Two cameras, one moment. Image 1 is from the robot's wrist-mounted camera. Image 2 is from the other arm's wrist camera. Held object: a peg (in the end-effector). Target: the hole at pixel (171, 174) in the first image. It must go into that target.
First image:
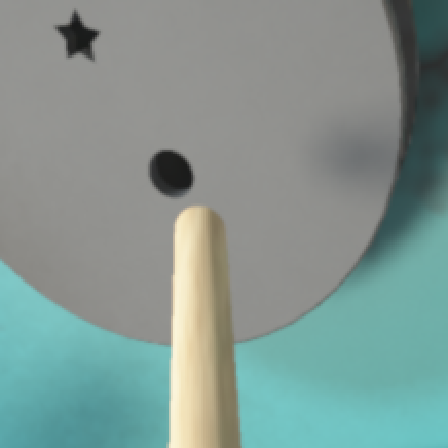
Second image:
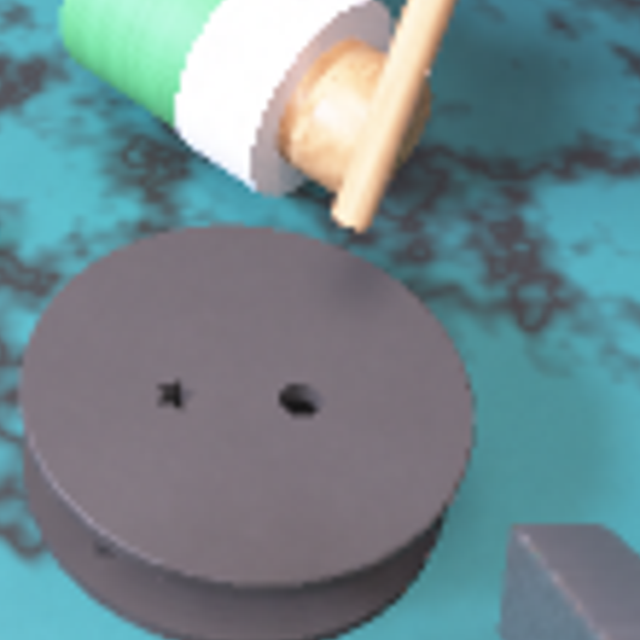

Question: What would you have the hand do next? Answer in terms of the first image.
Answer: Tilt the peg's rear end 15° to the left, pivoting on its tip. Move the peg 11 mm to the left and 2 mm toward the bottom of the picture. Then slide it straight in.
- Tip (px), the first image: (200, 231)
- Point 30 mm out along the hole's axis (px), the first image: (90, 265)
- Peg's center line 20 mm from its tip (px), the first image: (203, 316)
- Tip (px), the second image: (352, 217)
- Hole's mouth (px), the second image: (301, 400)
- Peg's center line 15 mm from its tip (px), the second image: (389, 116)
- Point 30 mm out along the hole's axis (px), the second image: (334, 251)
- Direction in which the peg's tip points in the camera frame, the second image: [-0.17, 0.77, 0.62]
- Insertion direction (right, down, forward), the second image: [0.00, 0.63, 0.77]
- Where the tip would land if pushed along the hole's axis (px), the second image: (322, 342)
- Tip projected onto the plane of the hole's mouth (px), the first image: (254, 158)
